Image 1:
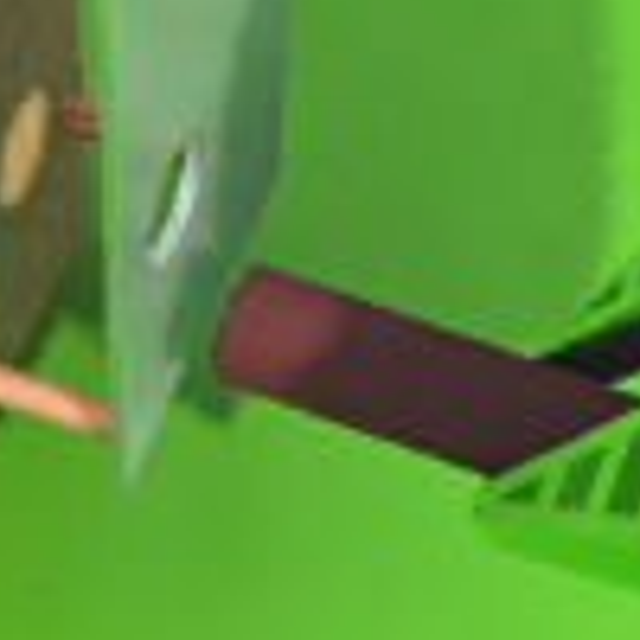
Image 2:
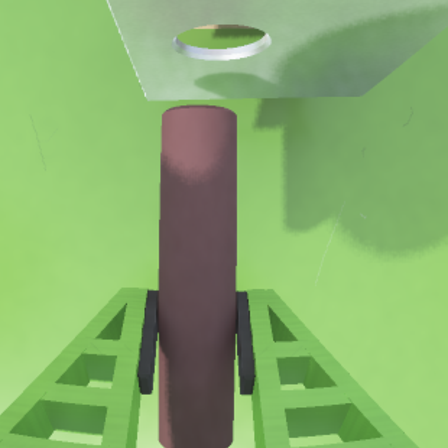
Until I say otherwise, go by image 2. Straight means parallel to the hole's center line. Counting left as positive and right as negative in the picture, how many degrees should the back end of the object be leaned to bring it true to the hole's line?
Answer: -2.1°
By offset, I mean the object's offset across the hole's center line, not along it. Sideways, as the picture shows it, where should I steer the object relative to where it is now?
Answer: Further right
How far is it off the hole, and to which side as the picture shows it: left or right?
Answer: 4.5 mm to the left
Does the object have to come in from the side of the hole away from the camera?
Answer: Yes
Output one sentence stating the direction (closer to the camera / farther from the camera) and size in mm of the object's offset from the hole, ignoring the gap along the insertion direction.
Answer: The object is 14.9 mm farther from the camera.
